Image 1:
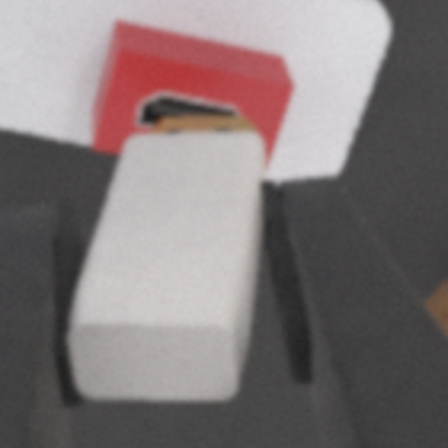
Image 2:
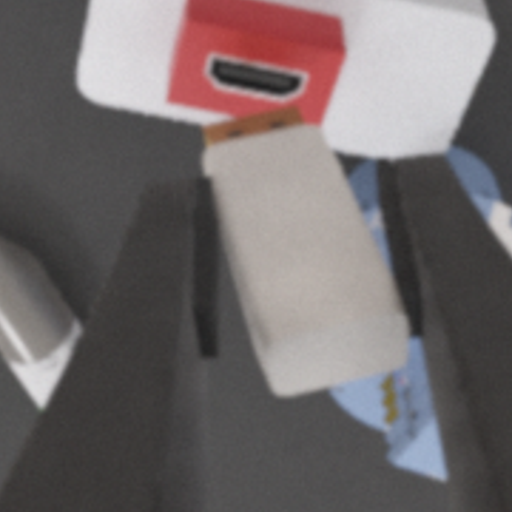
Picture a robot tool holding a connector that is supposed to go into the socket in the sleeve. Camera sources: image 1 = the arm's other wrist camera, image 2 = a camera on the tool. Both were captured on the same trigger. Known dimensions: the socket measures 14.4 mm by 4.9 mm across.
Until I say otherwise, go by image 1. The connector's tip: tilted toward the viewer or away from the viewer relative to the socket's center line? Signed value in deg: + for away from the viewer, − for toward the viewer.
0
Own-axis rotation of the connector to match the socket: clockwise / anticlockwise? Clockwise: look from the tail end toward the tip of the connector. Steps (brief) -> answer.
Across its tip, its midline runs from (150, 132) to (258, 130)
Matched to the socket, that would run from (151, 116) to (255, 146)
So it's rolled about 20° anticlockwise
Answer: clockwise
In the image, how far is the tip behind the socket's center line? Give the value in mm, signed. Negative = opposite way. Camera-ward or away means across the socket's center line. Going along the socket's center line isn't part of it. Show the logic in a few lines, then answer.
Image 1: tip at (203, 131), socket at (192, 117)
Image 2: tip at (251, 126), socket at (254, 79)
Let g be the gap along the axis, d the offset away from image 1's camera, and s the offset to the right in image 1
s ≈ 1.0 mm
In image 1 it looks 2.0 mm out along the axis: 0.43 g + 0.9 d - 0.01 s = 2.0
In image 2 it looks 6.9 mm out along the axis: 0.55 g - 0.82 d + 0.17 s = 6.9
Solving: g = 9.1 mm, d = -2.1 mm
Answer: -2.1
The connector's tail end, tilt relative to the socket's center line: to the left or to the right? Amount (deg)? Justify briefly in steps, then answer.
Tip at (203, 131)
30 mm back along its center line: (175, 260)
If it were straight, that would be at (230, 251)
The difference has a component of 56.1 px to the left
At about 9.2 px/mm, that's 56.1 / 9.2 = 6.1 mm
Its tail end leans asin(6.1 / 30) = 12° that way, so its tip points to the right
Answer: 12 deg left
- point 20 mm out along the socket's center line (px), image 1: (207, 187)
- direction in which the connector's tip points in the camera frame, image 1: [0.17, -0.49, 0.86]
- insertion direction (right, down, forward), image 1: [-0.03, -0.45, 0.89]
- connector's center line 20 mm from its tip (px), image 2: (282, 207)
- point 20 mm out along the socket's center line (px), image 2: (256, 159)
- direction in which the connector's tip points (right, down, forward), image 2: [-0.20, -0.55, 0.81]
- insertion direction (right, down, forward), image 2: [0.00, -0.59, 0.80]
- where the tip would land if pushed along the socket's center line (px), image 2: (251, 91)
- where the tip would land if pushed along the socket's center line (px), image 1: (197, 102)
